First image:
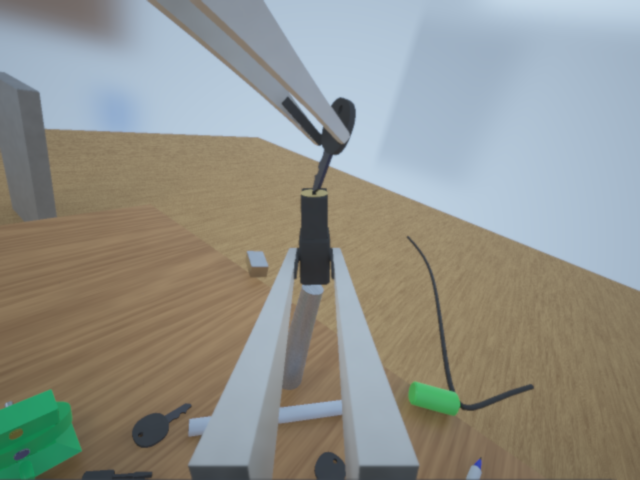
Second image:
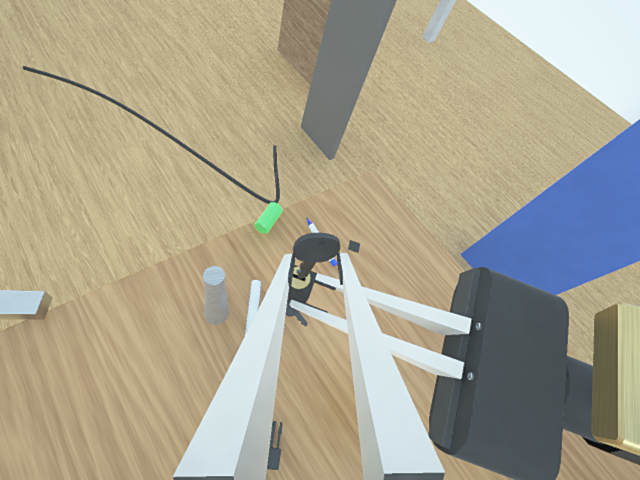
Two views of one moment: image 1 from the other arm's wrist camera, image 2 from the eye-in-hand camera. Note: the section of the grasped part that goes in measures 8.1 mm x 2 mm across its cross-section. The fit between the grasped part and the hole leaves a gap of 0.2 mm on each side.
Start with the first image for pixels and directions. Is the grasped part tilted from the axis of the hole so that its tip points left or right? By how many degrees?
19° left

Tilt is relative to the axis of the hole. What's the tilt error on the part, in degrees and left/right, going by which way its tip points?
19° left

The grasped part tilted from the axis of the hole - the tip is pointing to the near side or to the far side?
Far side

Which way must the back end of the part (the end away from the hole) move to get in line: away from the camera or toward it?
Away from the camera

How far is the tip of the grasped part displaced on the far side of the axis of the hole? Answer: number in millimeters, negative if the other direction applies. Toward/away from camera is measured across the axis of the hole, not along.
-0.1

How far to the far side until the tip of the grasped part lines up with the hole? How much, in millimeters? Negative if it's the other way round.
0.1

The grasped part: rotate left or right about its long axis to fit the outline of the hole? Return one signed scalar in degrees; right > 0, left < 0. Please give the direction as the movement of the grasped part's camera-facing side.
-21

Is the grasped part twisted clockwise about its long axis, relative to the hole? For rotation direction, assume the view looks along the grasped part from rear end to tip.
No
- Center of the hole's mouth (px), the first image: (314, 193)
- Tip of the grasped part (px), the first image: (314, 190)
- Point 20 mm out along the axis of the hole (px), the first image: (313, 153)
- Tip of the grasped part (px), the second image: (299, 277)
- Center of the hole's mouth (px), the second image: (299, 277)
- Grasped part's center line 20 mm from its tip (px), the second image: (309, 260)
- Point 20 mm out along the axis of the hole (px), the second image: (301, 270)
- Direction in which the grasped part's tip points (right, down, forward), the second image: [-0.33, 0.56, 0.76]
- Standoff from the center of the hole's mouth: 1.2 mm
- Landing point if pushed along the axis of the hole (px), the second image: (299, 277)
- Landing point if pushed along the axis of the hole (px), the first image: (314, 193)
